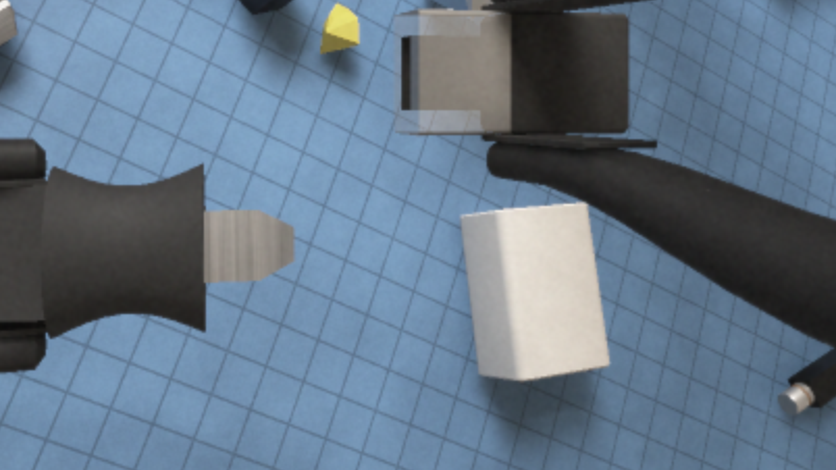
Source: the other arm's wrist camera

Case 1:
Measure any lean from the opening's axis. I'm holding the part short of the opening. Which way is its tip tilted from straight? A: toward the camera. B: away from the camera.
A
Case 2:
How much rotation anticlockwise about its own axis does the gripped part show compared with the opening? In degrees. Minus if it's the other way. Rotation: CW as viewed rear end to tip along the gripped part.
+9.5
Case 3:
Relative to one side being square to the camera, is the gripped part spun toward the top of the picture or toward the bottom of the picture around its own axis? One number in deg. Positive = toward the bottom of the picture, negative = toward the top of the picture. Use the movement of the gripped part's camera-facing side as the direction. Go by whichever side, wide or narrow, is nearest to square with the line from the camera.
-0.3
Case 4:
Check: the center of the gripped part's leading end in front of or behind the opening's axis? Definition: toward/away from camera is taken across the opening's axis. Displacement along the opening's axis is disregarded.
Behind
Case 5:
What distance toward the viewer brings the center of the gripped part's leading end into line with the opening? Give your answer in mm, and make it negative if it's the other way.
+8
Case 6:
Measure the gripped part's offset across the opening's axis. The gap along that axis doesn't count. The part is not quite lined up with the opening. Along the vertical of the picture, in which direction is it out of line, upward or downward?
Downward
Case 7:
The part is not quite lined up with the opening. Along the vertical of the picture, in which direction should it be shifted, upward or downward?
Upward
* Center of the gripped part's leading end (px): (293, 244)
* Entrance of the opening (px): (405, 73)
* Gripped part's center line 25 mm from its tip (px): (164, 248)
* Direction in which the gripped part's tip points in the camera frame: [1.00, -0.02, 0.10]
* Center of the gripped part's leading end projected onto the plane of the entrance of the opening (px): (397, 240)
